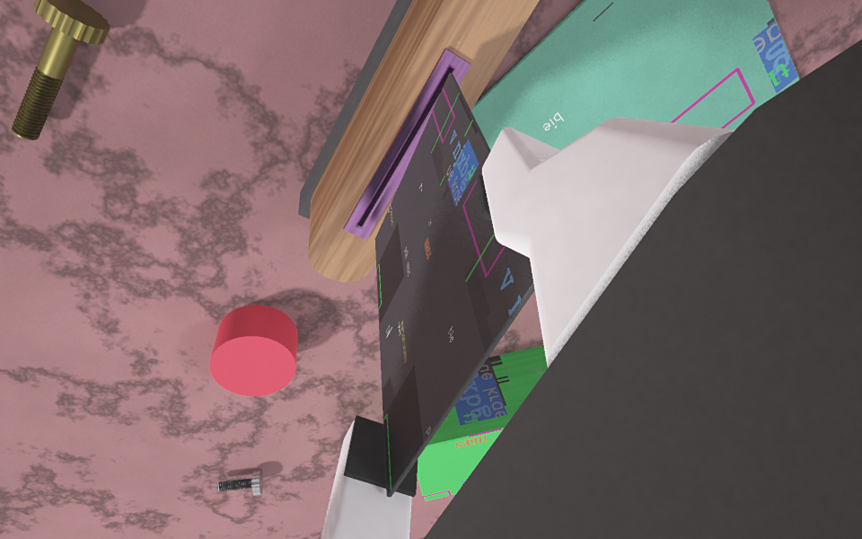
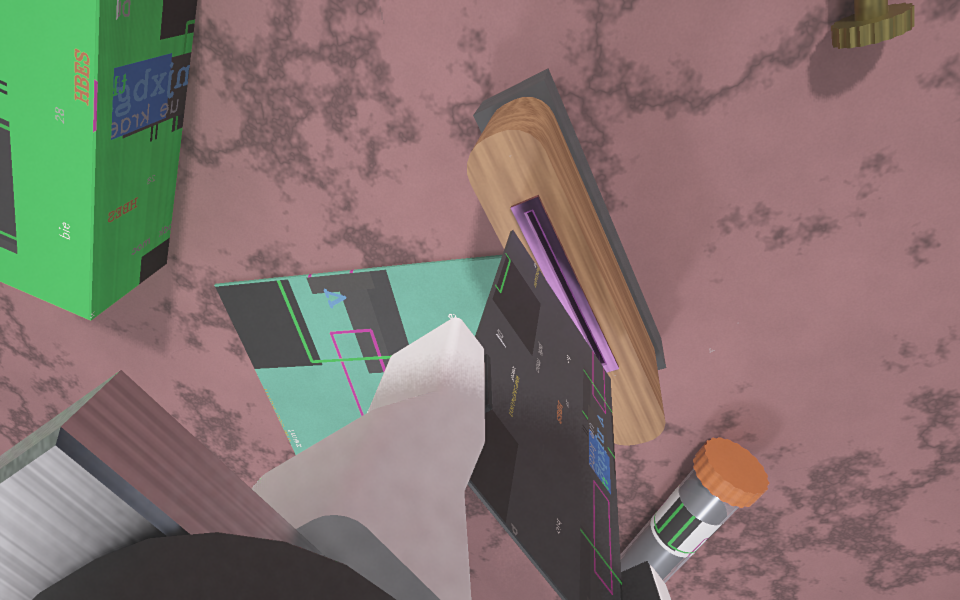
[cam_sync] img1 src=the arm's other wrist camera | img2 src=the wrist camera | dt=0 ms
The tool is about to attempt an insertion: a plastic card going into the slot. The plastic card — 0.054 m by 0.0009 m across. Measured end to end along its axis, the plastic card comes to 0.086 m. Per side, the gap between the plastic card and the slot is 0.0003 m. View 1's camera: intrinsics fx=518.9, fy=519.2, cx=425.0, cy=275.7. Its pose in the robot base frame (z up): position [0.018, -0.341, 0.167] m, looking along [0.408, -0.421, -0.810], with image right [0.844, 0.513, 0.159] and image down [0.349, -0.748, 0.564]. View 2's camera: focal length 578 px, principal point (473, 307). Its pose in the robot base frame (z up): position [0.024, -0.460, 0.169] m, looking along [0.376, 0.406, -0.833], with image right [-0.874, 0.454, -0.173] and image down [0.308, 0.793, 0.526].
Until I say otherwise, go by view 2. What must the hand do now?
Tilt the plastic card's tail end 3.9° further from the camera, pivoting on its tip. Twist it 7.5° clockwise, as seen from its tail end. Shift the plastic card 1.1 mm to the right and 0.9 mm nearer to the camera. Then push it straight in.
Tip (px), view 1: (410, 163)
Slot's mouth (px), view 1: (402, 153)
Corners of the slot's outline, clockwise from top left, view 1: (448, 69), (453, 72), (363, 225), (358, 223)
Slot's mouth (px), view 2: (568, 293)
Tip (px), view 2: (563, 308)
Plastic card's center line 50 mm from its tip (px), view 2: (553, 421)
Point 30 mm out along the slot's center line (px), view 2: (563, 355)
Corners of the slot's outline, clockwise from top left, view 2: (527, 216), (533, 214), (604, 361), (599, 363)
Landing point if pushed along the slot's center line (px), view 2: (564, 295)
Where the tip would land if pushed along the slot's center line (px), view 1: (407, 154)
